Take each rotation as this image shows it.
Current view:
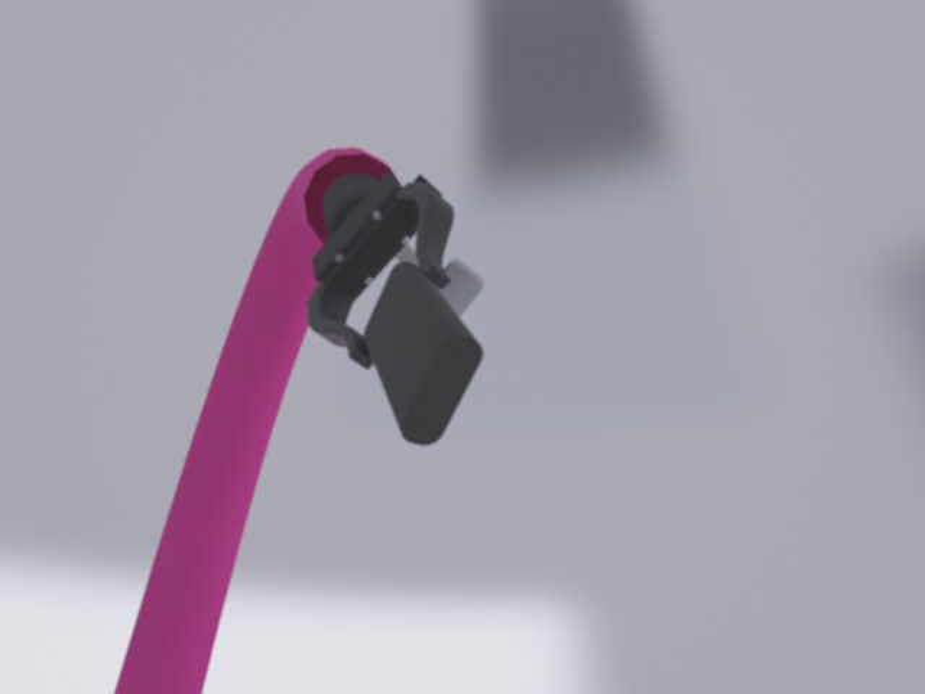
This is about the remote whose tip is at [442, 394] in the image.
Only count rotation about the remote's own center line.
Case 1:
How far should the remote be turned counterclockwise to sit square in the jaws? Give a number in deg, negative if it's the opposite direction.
-17.0
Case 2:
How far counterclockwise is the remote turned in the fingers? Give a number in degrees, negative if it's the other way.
17.0
